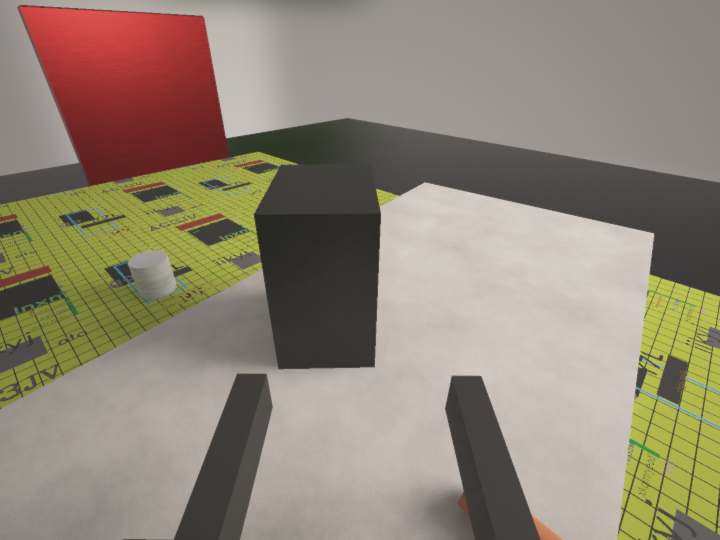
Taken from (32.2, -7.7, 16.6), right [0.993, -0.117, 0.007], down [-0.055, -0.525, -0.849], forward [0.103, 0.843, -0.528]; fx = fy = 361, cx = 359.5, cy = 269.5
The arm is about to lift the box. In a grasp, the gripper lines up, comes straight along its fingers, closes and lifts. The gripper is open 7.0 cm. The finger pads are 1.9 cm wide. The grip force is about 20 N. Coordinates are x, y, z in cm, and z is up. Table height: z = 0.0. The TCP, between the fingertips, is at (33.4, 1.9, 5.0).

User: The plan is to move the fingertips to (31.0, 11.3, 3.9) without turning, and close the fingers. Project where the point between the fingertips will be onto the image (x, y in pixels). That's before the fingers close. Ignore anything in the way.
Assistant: (302, 283)

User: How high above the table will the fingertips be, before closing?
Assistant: 3.9 cm

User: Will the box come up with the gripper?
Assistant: No

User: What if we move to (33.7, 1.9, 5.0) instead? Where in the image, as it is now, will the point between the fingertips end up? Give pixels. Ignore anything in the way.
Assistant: (366, 389)

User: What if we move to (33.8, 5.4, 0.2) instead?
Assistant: (358, 396)
